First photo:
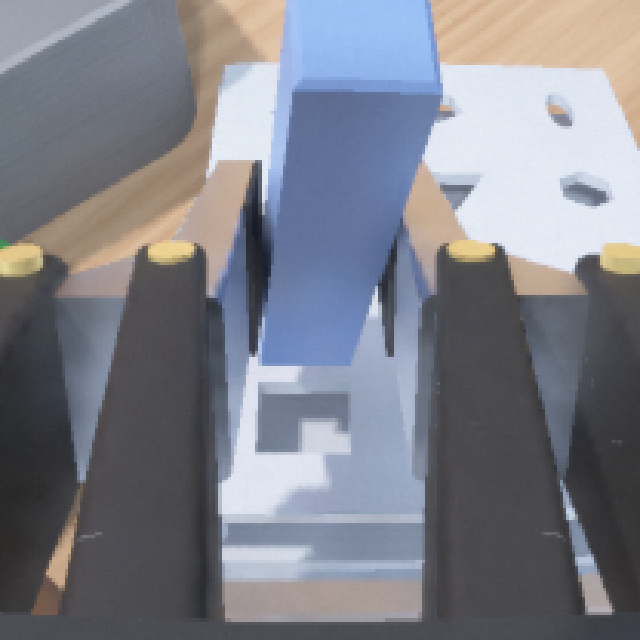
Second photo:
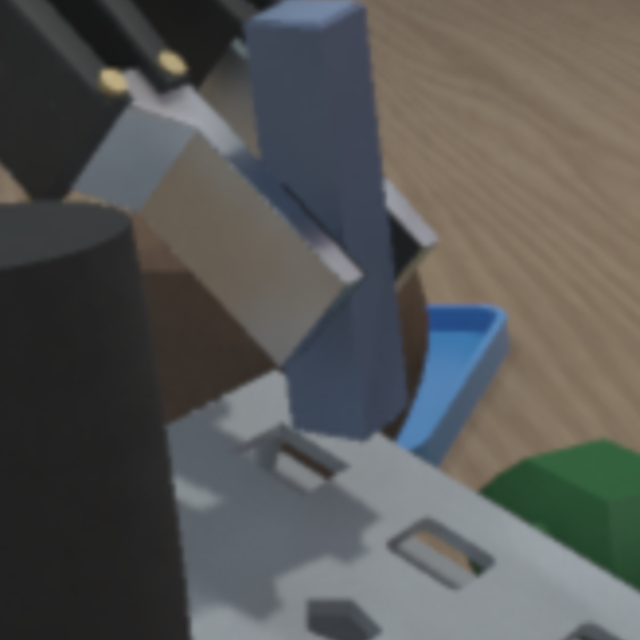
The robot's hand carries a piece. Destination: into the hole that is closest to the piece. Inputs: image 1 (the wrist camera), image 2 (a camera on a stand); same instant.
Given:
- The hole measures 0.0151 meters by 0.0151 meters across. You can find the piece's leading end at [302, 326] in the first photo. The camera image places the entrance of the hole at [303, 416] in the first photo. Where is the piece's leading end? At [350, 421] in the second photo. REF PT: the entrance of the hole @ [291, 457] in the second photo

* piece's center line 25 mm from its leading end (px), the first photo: [318, 251]
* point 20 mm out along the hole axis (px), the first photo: [301, 331]
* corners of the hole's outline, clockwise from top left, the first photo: [259, 382], [348, 381], [350, 453], [255, 454]
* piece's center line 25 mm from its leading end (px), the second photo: [334, 278]
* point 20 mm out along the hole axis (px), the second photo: [320, 356]
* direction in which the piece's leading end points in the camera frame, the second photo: [0.12, 0.98, 0.18]
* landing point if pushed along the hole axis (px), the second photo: [332, 483]
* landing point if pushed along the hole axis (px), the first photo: [303, 377]

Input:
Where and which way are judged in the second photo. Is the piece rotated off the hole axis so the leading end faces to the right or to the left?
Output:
right

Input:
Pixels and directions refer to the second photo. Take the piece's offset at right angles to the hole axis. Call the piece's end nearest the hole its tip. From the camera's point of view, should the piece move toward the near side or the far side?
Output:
Toward the far side.

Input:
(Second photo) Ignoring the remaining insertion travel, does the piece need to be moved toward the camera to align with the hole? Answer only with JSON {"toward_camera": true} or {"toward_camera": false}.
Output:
{"toward_camera": false}

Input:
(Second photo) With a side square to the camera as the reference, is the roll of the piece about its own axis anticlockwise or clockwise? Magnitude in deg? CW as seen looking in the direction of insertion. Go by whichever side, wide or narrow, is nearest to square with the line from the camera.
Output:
clockwise, 33°

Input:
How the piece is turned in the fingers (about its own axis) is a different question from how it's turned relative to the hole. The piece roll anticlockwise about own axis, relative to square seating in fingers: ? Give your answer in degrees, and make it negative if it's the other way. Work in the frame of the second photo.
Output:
3

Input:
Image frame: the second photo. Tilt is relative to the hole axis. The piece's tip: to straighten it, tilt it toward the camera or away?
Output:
Away, by 4°.

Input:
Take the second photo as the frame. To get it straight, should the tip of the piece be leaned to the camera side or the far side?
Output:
Lean it 4° to the far side.

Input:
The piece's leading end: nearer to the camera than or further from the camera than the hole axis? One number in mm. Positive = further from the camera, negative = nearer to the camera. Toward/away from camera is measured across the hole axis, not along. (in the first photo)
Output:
9

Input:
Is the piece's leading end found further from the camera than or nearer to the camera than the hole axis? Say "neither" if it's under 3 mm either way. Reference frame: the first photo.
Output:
further
